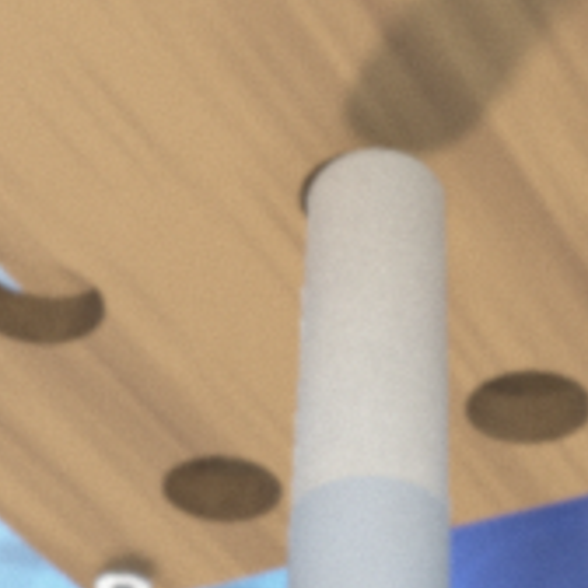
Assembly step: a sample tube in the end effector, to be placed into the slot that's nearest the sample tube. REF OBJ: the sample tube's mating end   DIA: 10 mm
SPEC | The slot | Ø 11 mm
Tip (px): [377, 192]
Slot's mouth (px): [371, 199]
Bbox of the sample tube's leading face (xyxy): [316, 149, 439, 233]
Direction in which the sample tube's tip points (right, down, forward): [0.02, -0.73, 0.69]
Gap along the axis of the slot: 3.6 mm
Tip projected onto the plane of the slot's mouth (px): [378, 156]
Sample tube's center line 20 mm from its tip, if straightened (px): [372, 419]
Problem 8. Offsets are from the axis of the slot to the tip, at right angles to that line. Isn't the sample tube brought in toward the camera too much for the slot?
Yes
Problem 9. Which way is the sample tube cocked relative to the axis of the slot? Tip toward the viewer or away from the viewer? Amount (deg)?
2.1 degrees away
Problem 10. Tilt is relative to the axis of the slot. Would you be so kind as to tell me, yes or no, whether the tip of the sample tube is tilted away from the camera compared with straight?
Yes
